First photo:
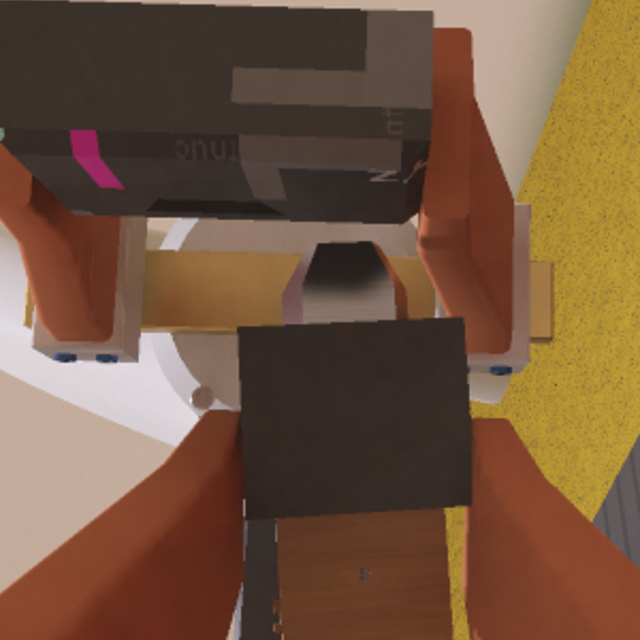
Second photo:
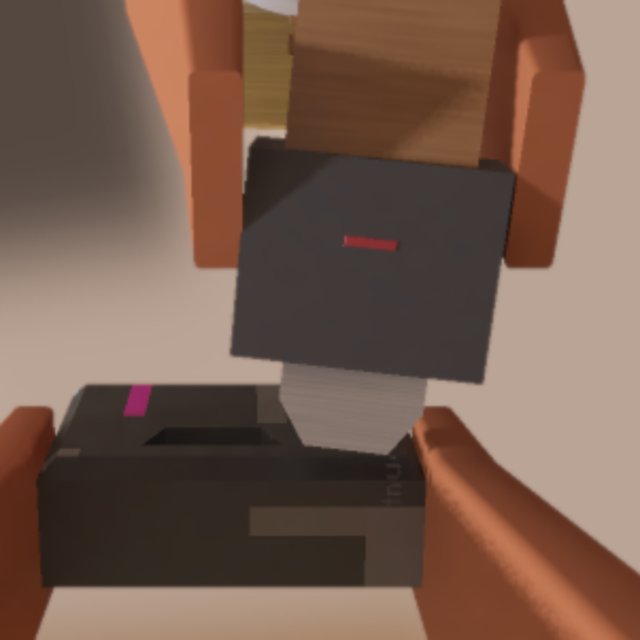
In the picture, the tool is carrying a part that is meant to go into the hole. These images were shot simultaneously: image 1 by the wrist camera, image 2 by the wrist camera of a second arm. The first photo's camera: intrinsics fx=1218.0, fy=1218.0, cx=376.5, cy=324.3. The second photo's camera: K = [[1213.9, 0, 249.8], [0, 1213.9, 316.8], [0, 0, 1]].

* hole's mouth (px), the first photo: (212, 206)
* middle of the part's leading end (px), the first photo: (343, 244)
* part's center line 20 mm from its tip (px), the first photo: (352, 401)
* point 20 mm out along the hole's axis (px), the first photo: (204, 372)
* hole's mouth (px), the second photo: (212, 436)
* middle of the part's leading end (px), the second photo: (345, 444)
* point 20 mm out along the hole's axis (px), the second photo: (211, 278)
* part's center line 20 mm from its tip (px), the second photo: (365, 276)
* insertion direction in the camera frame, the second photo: [0.00, 0.97, 0.26]
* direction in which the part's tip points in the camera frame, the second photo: [-0.09, 0.96, 0.26]
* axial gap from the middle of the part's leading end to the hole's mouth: 2.3 mm
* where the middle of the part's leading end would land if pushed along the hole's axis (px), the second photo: (345, 463)
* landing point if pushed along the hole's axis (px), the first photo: (344, 226)
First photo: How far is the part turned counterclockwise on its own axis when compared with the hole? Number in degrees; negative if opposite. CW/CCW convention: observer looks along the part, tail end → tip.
-5
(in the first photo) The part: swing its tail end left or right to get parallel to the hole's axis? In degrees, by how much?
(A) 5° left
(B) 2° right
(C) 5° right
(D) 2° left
A
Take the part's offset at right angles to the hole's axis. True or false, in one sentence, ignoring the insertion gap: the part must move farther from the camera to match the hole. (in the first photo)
False, it must not move farther from the camera.
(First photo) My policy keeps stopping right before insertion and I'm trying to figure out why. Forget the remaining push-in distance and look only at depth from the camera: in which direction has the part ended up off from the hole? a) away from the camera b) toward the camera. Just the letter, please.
a
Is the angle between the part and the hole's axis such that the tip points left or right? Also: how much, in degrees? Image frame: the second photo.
5° left
